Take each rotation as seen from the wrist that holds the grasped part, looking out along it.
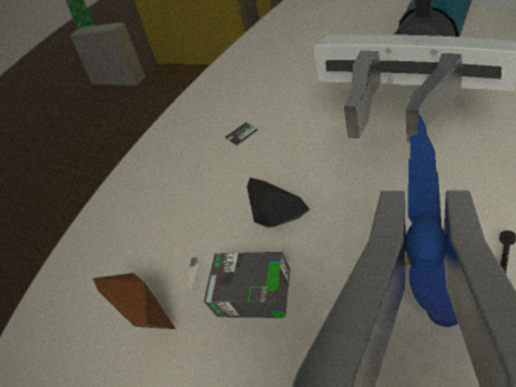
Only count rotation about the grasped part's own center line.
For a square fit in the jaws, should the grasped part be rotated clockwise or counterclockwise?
Clockwise
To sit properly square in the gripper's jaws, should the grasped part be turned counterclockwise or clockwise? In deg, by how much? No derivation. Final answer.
Clockwise, 22.3°
